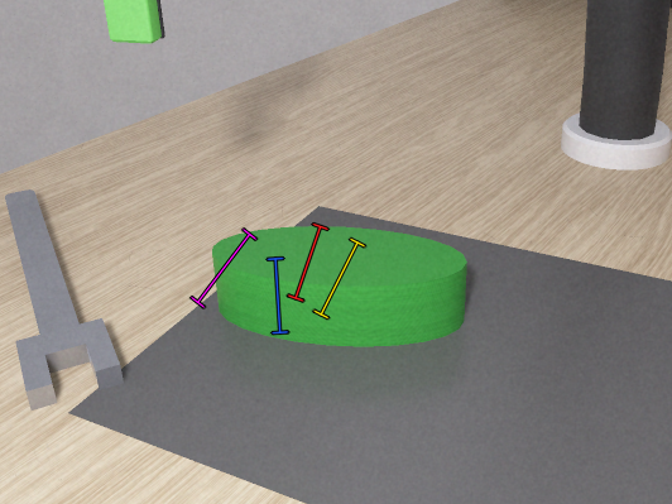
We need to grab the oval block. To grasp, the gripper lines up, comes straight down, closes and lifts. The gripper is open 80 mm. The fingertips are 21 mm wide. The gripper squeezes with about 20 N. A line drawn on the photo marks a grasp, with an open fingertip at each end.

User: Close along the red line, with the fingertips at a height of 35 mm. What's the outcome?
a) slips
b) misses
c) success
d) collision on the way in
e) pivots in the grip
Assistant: c
